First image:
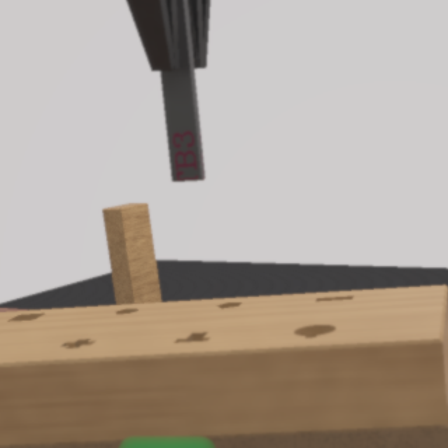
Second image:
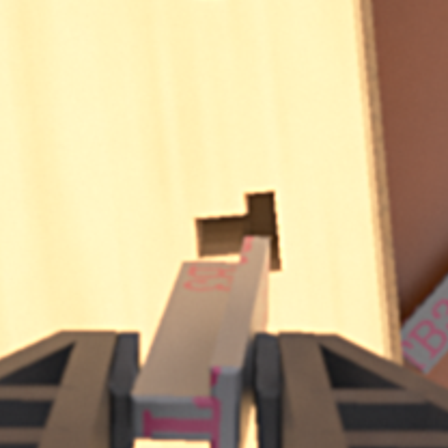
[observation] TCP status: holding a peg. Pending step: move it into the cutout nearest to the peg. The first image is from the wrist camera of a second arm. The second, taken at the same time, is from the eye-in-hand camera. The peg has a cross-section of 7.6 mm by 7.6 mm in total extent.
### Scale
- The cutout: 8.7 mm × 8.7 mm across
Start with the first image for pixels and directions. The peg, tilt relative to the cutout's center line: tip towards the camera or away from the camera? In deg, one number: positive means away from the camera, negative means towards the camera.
-2

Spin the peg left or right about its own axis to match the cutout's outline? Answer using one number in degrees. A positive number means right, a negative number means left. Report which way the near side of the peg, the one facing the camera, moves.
6

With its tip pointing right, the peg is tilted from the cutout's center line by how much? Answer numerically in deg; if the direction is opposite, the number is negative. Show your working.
Tip at (193, 180)
30 mm back along its center line: (180, 52)
If it were straight, that would be at (176, 52)
The difference has a component of 3.3 px right
At about 4.36 px/mm, that's 3.3 / 4.36 = 0.8 mm
Its tail end leans asin(0.8 / 30) = 2° that way, so its tip points left
Answer: -2

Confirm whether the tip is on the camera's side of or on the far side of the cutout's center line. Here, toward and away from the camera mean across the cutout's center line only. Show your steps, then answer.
The first image: tip at (193, 180), cutout at (195, 337)
The second image: tip at (226, 278), cutout at (237, 234)
Let g be the gap along the axis, d the offset away from the first image's camera, and s the offset to the right in the first image
s ≈ 4.4 mm
In the first image it looks 37.4 mm out along the axis: 0.97 g + 0.24 d = 37.4
In the second image it looks -0.8 mm across the axis (right is positive): -0.89 d - 0.45 s = -0.8
Solving: g = 38.9 mm, d = -1.3 mm
Answer: Camera's side

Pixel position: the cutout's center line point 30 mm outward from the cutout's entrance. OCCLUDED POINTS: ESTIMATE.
(179, 218)

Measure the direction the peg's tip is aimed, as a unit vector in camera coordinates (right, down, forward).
[0.06, 0.98, 0.17]

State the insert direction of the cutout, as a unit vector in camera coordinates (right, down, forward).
[0.08, 0.97, 0.22]

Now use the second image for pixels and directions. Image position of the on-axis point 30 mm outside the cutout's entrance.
(233, 304)

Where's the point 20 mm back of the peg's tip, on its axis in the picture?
(209, 335)

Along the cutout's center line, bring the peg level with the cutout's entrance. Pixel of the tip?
(232, 192)

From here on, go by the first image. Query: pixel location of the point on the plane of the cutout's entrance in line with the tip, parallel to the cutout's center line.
(213, 335)
